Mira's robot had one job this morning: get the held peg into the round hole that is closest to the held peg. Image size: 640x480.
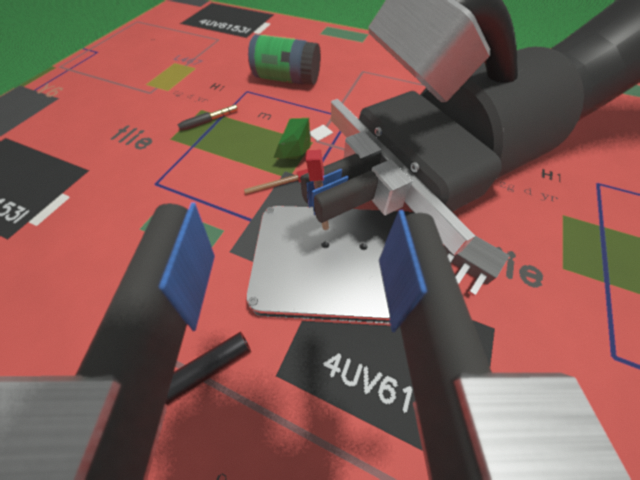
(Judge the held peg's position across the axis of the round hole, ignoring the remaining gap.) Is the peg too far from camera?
Yes
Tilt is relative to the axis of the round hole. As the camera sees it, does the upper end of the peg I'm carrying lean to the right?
No
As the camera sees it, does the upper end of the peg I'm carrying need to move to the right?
Yes
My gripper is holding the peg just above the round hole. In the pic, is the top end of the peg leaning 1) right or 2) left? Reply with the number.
2
